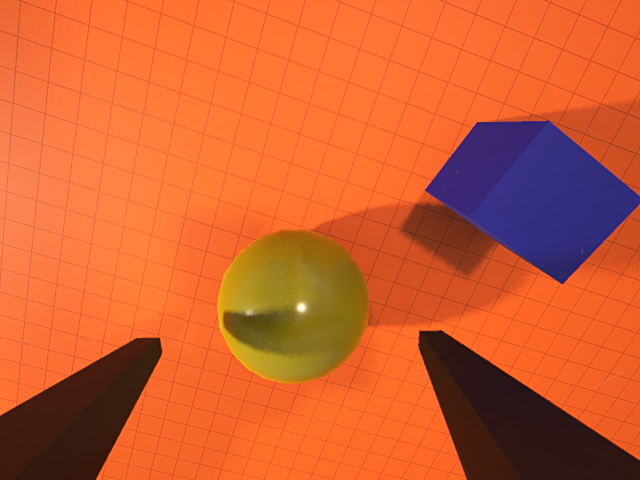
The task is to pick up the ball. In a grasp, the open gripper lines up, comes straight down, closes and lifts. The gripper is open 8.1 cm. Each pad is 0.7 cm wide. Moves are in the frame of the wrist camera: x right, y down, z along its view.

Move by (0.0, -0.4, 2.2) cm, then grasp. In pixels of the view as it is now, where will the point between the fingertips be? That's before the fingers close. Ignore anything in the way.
(295, 314)

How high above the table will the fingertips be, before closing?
3.7 cm

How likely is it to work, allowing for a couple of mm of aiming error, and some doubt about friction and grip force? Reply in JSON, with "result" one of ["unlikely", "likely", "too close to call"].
{"result": "too close to call"}
